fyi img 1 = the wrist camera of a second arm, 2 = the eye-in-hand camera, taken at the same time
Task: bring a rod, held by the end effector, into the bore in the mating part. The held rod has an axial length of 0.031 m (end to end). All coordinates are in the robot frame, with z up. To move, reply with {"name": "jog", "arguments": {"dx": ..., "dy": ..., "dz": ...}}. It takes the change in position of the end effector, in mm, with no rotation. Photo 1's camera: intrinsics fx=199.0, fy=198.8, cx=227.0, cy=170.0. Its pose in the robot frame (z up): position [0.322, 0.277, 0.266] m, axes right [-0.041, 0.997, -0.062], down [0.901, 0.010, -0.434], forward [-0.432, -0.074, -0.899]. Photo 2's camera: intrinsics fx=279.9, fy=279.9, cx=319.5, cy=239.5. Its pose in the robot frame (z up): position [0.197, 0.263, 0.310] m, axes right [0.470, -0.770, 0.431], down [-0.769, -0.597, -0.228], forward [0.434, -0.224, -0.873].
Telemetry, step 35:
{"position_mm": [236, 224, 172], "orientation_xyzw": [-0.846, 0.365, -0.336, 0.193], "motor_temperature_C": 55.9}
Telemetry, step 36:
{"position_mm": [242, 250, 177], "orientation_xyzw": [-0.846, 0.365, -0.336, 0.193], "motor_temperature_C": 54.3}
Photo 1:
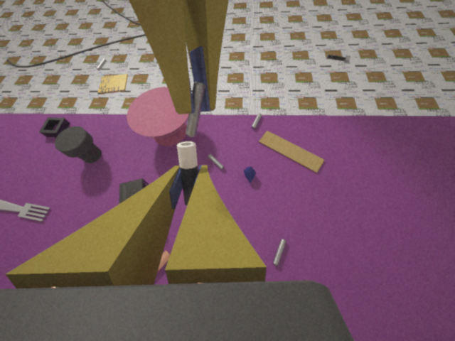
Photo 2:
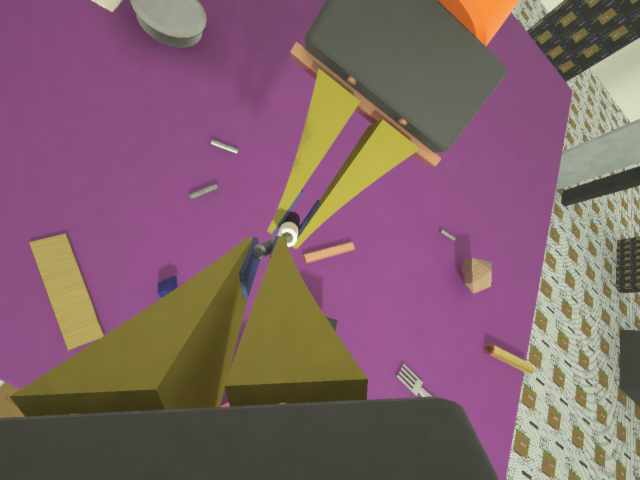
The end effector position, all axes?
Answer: [242, 250, 177]
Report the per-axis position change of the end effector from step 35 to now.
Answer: [6, 26, 5]
